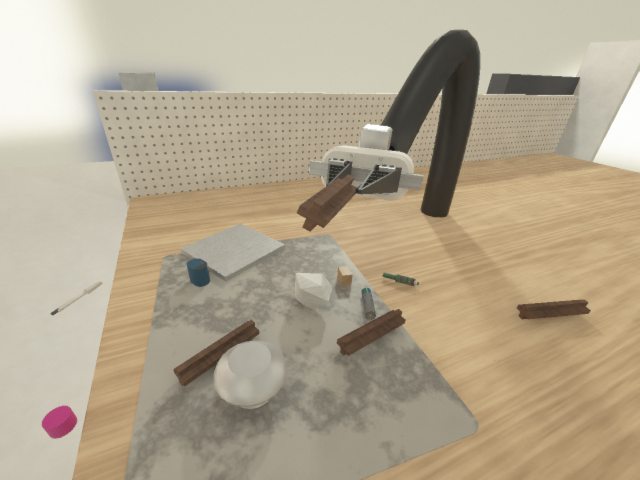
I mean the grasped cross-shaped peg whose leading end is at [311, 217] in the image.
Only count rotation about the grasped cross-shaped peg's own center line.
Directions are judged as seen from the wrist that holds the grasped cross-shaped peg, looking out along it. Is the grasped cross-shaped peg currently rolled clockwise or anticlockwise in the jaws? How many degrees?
18.8 degrees anticlockwise
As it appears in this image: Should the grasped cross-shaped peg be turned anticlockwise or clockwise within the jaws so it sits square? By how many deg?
18.8 degrees anticlockwise
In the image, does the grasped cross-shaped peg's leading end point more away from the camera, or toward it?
toward
